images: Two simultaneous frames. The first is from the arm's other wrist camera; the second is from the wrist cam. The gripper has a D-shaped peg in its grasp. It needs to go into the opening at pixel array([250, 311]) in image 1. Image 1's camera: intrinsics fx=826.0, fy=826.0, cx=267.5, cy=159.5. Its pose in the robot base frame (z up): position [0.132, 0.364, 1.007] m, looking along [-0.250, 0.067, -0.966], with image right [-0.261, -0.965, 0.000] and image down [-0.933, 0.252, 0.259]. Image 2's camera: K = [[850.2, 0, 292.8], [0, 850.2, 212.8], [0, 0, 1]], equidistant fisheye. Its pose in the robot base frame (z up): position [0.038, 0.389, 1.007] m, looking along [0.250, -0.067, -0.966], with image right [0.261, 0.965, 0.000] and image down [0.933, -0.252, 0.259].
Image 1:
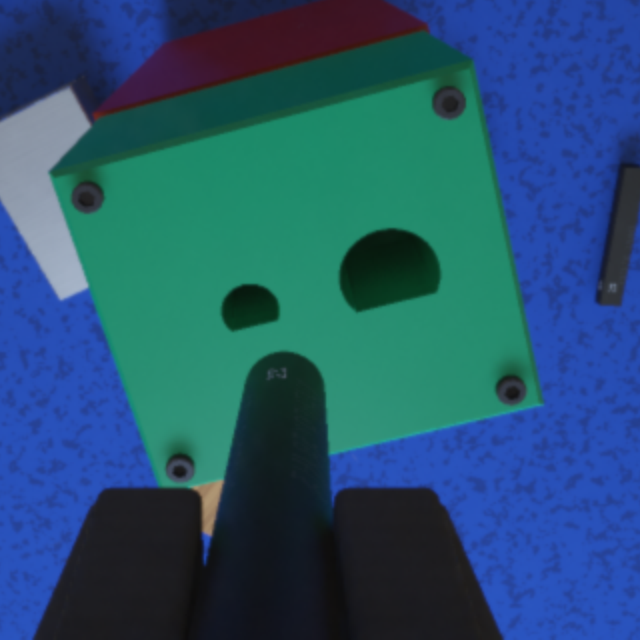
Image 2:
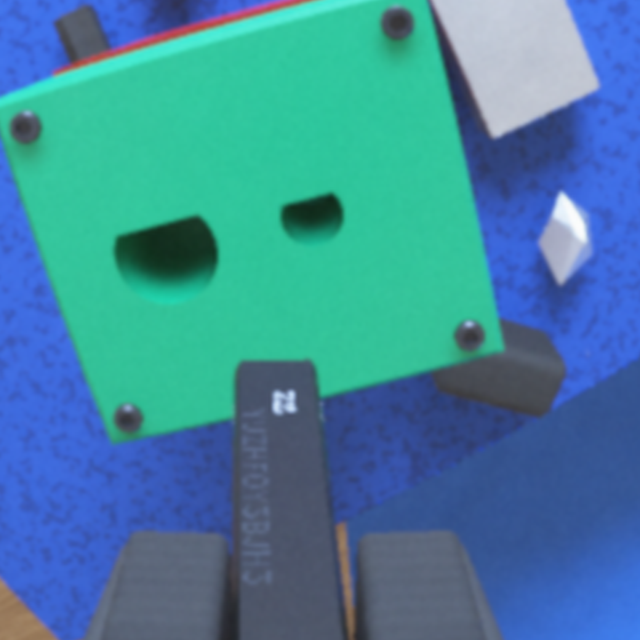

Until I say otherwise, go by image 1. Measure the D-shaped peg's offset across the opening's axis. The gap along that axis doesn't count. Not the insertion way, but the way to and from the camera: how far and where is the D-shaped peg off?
9 mm too close to the camera

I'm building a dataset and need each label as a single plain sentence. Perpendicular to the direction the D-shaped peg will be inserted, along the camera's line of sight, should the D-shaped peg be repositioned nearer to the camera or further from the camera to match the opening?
It should be repositioned further from the camera.

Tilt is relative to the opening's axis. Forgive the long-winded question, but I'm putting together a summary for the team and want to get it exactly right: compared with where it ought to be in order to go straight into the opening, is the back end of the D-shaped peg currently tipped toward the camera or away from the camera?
Toward

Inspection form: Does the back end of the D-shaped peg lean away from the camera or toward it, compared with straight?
The back end leans 11° toward the camera.

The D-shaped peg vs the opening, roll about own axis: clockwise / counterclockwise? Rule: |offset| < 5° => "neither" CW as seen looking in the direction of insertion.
clockwise

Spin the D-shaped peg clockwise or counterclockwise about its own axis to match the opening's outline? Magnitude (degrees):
15° counterclockwise

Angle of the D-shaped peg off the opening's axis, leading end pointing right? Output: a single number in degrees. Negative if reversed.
3
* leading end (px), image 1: (284, 391)
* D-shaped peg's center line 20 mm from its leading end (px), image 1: (278, 463)
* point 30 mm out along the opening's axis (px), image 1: (246, 406)
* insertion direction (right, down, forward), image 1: [0.00, -0.26, 0.97]
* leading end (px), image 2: (275, 379)
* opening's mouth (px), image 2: (312, 215)
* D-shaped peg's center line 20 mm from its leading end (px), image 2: (282, 500)
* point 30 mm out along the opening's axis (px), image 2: (317, 278)
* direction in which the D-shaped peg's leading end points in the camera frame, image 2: [-0.05, -0.43, 0.90]
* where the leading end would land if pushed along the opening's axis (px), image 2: (280, 268)
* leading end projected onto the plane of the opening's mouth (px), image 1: (279, 263)
